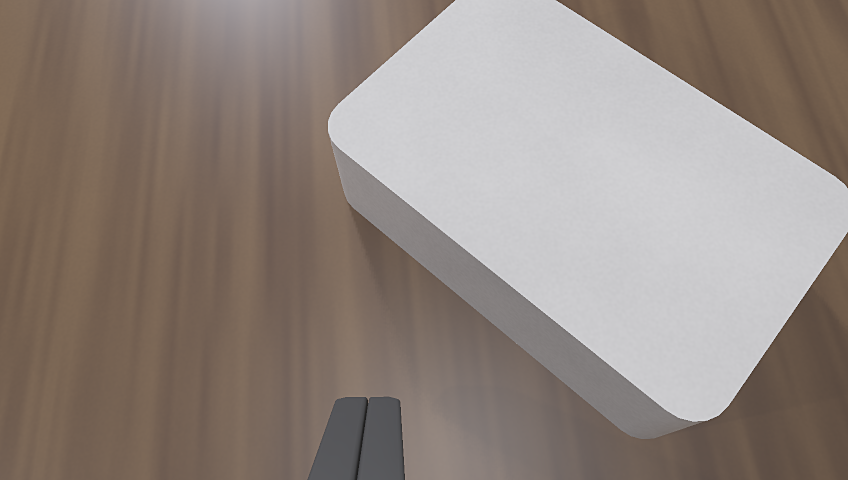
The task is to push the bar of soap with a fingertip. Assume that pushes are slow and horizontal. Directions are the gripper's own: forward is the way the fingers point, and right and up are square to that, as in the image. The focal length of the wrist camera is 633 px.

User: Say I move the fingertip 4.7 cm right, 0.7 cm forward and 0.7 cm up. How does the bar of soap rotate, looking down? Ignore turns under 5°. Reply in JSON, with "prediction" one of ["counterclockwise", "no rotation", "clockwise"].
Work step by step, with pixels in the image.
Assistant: The push goes from (368, 406) to (640, 344).
In the image, it goes mostly right.
The center of mass is at (569, 193).
The push's line passes below the center of mass.
Pushing right, below the center of mass, turns it counterclockwise.
Answer: {"prediction": "counterclockwise"}

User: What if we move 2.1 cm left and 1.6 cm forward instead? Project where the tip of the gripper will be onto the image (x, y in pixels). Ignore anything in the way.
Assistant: (268, 356)
